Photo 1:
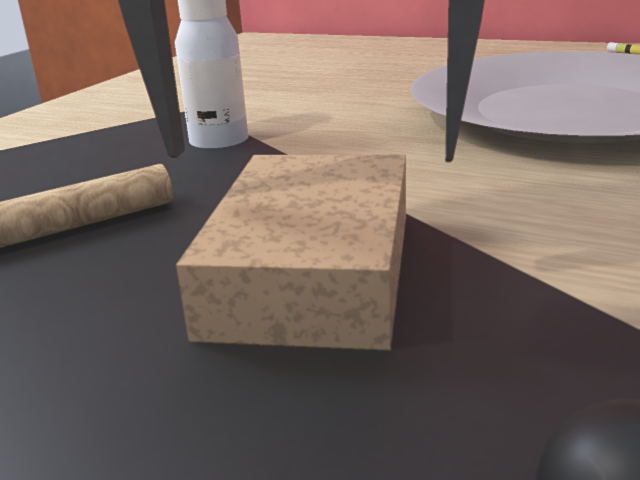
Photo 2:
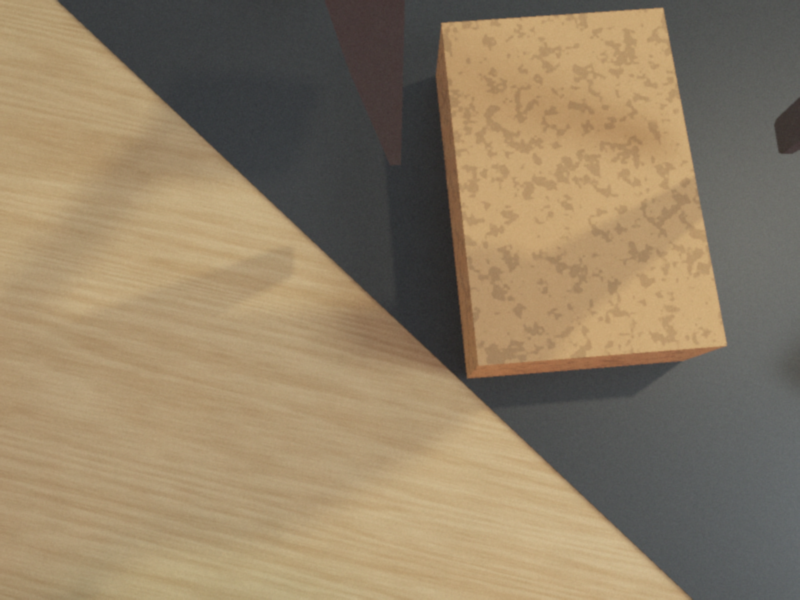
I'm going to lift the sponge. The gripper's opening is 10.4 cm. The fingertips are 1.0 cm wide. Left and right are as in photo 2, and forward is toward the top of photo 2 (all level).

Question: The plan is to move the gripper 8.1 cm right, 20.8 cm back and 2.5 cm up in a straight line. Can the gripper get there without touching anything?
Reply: No.
